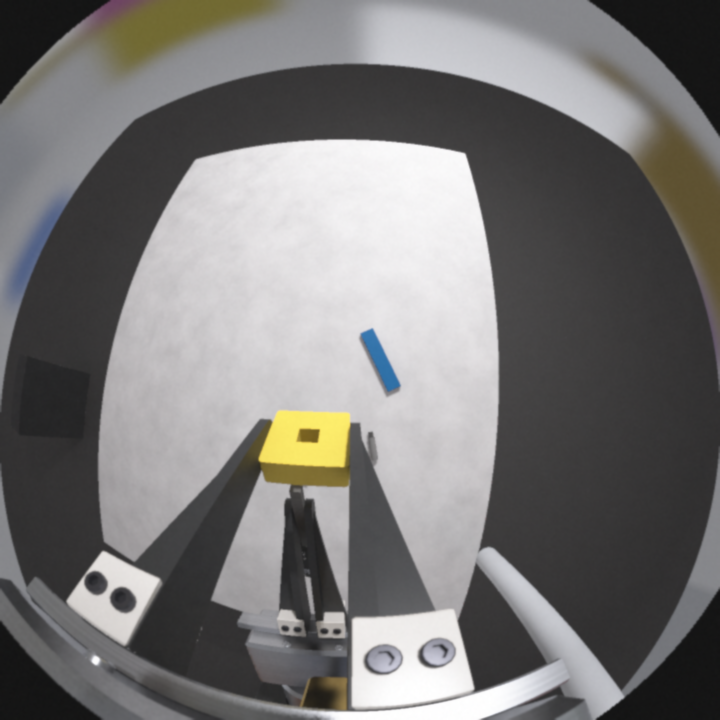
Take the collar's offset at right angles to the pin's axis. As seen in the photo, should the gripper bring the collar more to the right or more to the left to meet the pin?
It should bring it more to the left.

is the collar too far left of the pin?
no

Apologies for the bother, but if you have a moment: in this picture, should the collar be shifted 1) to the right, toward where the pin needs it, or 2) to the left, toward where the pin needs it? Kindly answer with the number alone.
2

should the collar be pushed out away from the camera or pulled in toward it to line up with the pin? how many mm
pushed out away from the camera, 3.8 mm

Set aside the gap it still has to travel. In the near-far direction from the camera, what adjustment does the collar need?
Move it farther from the camera.
